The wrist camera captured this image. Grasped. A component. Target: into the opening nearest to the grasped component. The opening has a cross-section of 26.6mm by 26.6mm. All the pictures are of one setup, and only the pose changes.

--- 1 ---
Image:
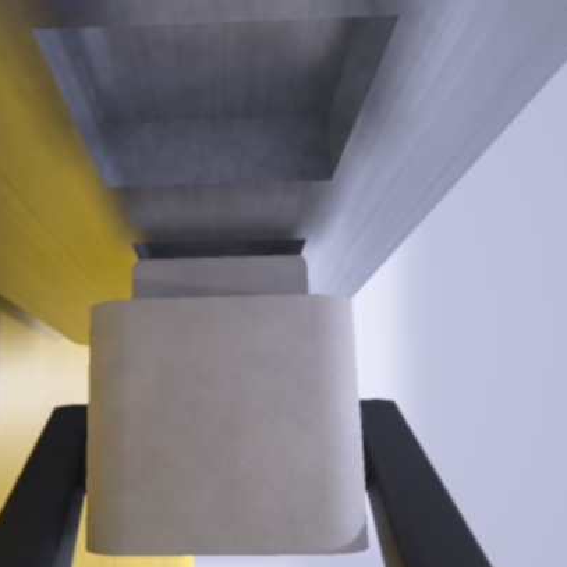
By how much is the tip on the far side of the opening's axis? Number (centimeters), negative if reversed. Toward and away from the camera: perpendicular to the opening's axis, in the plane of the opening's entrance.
-0.01

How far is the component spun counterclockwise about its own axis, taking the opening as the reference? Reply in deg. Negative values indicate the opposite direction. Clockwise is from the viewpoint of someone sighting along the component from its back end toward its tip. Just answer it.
0

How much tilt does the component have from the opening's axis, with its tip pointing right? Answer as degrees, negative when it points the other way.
0

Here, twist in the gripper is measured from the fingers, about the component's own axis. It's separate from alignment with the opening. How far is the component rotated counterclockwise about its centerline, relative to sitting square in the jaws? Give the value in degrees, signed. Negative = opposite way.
0

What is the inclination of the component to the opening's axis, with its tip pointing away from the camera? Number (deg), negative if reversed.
0

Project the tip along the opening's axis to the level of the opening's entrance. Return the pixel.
[219, 266]

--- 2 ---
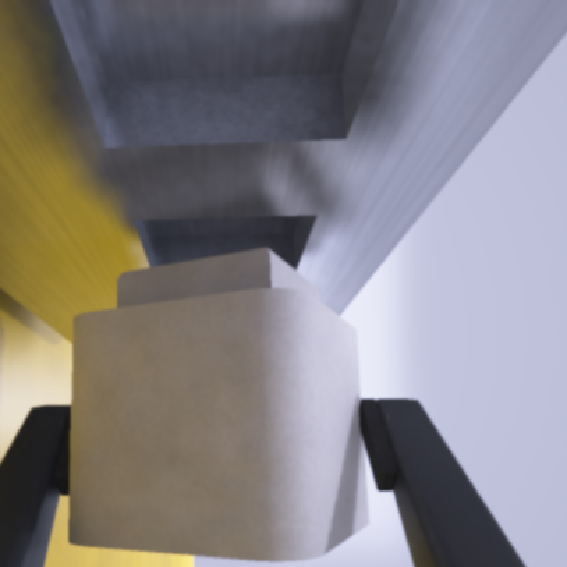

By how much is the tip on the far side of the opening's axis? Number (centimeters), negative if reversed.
+0.46

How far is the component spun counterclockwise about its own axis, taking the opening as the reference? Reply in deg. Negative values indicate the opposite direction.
+25

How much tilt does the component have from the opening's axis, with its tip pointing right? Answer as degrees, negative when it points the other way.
0

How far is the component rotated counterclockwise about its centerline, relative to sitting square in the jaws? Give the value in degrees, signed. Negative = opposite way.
+25

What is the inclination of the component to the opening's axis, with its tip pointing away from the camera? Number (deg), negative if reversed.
-2

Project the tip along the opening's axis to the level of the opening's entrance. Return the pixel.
[223, 260]

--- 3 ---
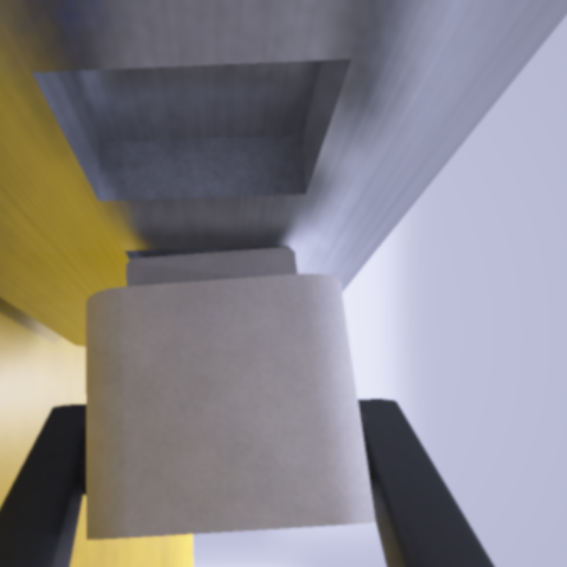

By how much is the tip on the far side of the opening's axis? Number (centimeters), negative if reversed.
-0.35

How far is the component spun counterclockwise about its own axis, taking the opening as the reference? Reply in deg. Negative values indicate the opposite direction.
0

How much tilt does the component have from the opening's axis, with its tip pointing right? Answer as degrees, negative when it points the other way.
-3

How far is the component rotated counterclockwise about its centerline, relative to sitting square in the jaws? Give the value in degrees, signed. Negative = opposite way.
0

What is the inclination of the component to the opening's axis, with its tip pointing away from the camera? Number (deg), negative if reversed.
+7

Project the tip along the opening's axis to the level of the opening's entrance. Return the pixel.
[211, 266]

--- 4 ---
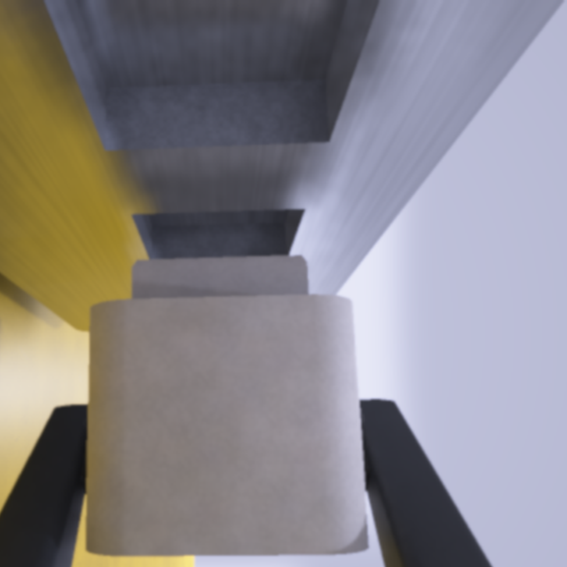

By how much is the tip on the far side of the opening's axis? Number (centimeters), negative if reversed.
0.00

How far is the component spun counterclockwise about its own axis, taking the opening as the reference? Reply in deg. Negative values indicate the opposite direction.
0

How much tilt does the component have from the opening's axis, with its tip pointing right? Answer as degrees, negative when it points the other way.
0

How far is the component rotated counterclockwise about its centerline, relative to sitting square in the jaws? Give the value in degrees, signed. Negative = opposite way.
0

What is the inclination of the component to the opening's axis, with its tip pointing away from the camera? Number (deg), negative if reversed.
0

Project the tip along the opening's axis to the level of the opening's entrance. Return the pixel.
[218, 241]

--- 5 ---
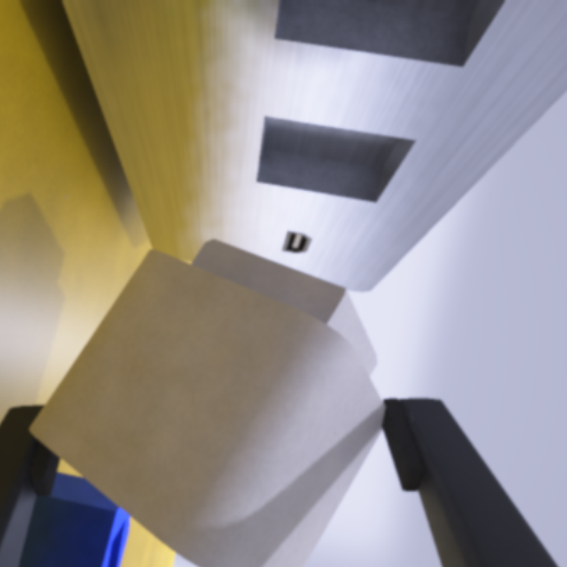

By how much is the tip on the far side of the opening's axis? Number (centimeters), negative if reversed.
-1.04

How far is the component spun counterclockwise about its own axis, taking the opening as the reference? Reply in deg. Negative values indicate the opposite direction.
+27

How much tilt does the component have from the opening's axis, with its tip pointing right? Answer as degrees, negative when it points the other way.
+21

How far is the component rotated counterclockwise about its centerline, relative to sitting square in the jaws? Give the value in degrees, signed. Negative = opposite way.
+27

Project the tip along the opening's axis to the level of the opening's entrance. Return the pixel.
[327, 135]
